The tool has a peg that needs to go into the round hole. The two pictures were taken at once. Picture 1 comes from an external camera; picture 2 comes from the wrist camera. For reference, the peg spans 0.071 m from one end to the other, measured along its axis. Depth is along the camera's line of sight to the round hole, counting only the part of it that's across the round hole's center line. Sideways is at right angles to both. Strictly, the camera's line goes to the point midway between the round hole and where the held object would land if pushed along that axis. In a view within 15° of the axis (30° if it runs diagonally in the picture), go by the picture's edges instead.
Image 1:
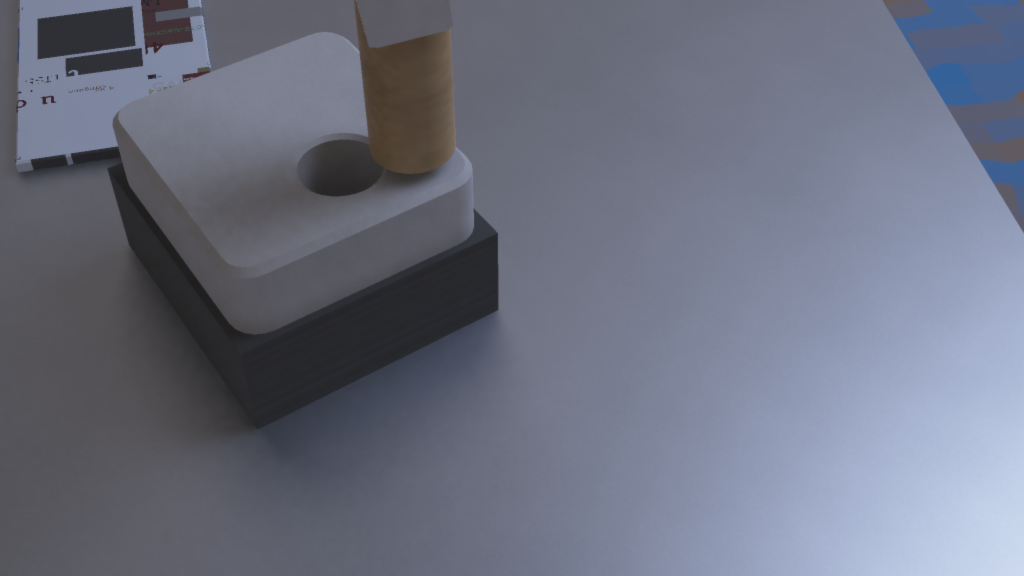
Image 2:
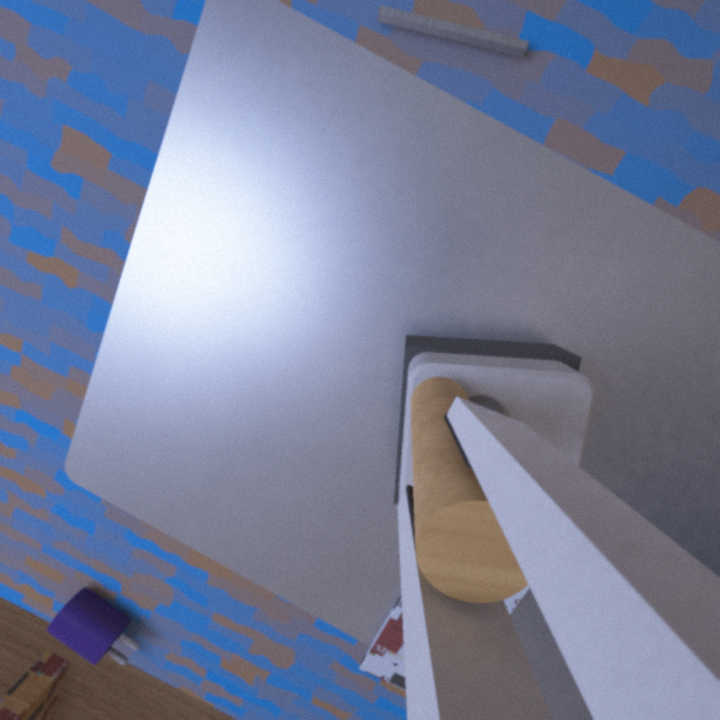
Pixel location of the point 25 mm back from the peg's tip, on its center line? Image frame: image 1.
[406, 58]
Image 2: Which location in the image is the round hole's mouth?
[478, 422]
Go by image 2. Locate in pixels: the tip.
[438, 403]
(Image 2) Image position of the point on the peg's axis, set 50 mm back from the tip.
[458, 482]
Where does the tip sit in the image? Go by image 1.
[412, 145]
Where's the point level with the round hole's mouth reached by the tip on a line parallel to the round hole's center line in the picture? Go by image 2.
[437, 400]
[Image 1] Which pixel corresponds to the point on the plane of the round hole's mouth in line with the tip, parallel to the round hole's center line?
[413, 156]
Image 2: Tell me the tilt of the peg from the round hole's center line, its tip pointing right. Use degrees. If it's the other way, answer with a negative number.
0
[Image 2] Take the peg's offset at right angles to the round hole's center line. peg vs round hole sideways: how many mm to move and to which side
11.3 mm, right
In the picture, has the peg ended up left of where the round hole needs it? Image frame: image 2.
Yes
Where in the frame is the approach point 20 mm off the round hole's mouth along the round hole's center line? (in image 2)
[491, 448]
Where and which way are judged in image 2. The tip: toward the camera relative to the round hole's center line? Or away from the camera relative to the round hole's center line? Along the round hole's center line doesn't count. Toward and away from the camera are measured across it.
toward
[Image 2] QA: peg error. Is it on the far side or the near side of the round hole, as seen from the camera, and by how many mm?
Near side, 13.2 mm
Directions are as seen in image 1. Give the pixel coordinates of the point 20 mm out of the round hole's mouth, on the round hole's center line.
[331, 96]
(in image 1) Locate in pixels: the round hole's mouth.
[340, 163]
